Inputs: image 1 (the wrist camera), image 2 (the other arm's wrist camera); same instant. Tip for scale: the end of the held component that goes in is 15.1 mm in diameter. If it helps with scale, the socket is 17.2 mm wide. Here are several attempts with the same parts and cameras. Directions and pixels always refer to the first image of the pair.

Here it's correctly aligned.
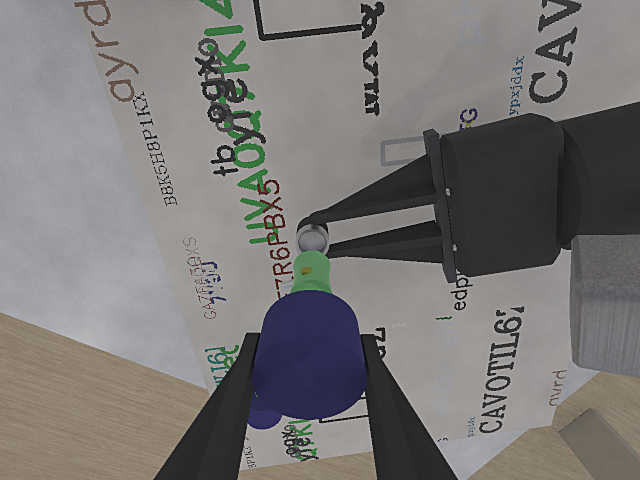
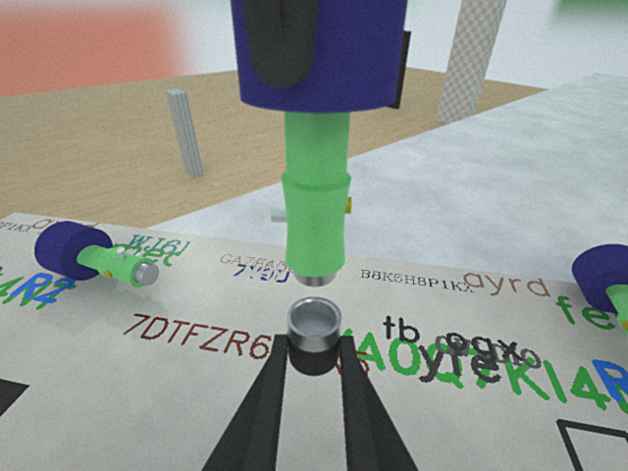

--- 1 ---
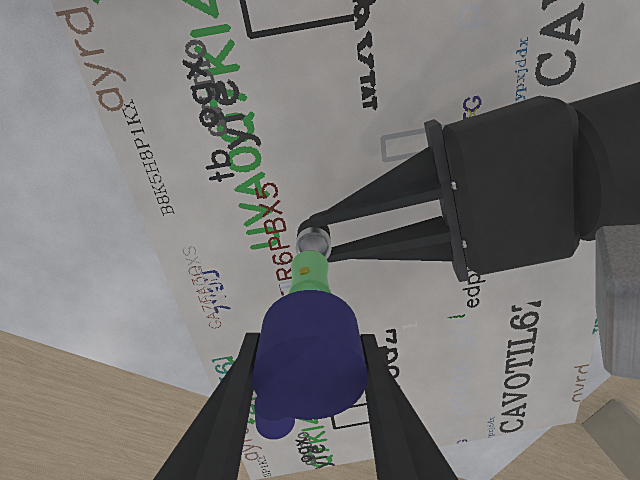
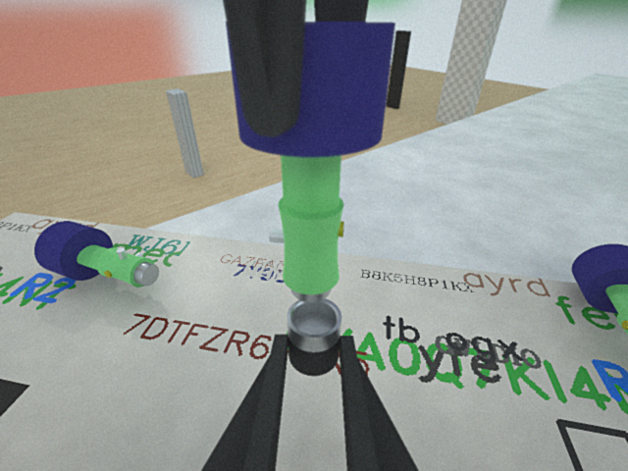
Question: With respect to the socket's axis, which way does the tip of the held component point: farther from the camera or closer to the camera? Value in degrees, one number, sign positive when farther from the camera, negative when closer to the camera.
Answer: 0

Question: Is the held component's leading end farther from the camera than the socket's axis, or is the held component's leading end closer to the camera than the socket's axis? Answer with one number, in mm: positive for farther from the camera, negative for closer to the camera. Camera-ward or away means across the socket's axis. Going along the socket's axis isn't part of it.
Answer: +2.2

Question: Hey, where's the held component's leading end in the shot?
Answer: (309, 261)

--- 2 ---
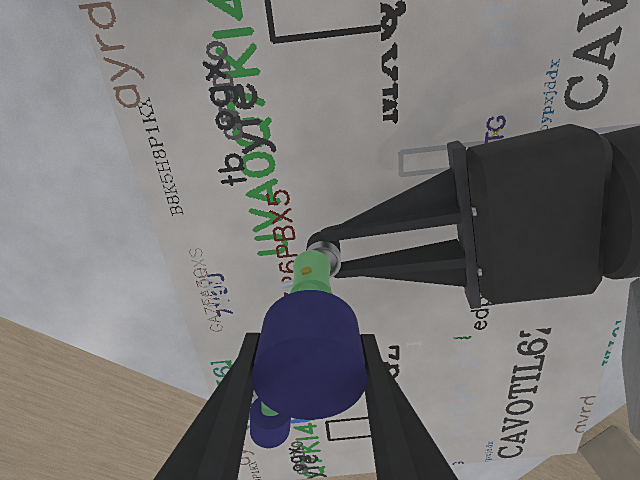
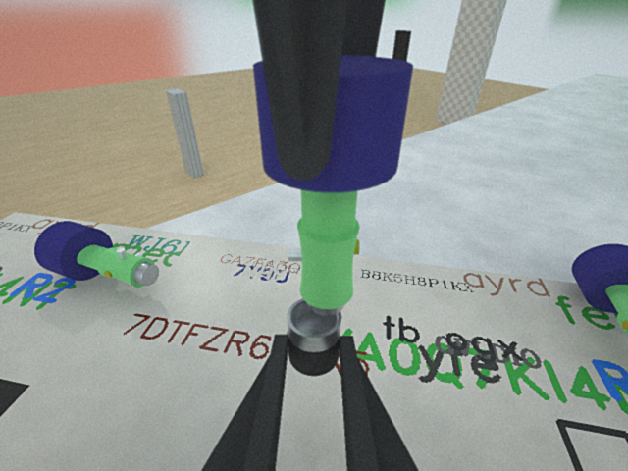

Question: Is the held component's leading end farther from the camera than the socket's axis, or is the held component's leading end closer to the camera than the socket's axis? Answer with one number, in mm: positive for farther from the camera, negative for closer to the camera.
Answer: -2.7

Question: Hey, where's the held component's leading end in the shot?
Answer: (311, 261)

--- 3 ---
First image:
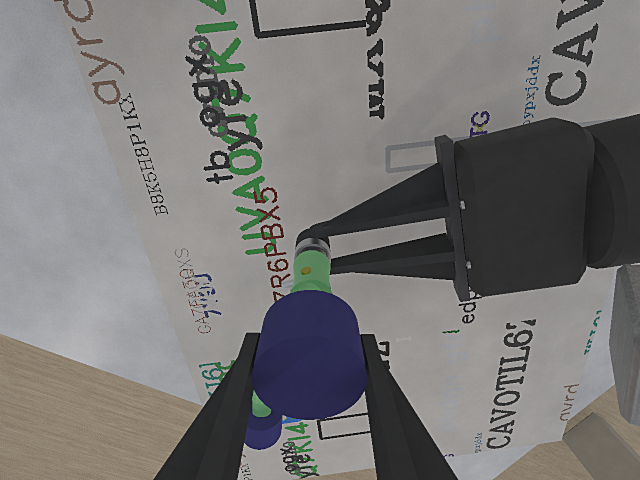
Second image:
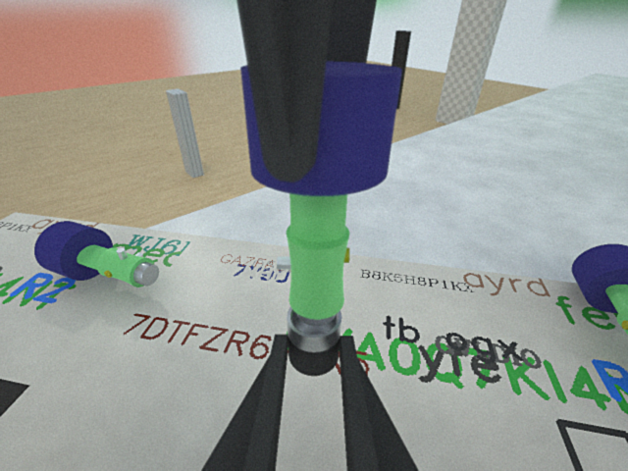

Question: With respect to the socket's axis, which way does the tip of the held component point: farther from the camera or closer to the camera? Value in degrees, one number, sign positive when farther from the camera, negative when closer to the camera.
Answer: 0

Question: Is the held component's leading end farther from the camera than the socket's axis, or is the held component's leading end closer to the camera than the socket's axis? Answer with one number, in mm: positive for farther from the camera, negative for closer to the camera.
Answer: -0.7

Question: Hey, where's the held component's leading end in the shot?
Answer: (311, 261)
